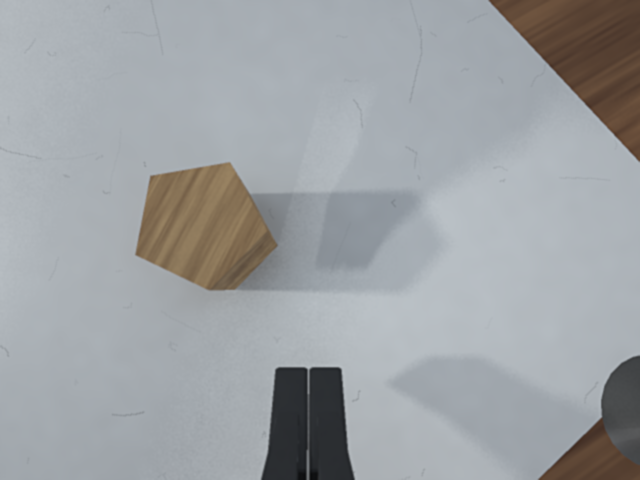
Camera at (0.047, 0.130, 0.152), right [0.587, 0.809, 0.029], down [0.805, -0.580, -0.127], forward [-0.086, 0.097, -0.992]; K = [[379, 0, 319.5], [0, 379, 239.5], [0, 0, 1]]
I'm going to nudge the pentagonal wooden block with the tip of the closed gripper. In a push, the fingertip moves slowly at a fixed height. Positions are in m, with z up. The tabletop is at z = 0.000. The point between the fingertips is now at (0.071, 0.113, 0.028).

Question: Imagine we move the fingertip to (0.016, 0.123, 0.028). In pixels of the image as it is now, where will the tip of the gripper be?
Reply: (237, 223)

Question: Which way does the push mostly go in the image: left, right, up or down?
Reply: up

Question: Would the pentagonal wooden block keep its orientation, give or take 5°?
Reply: No
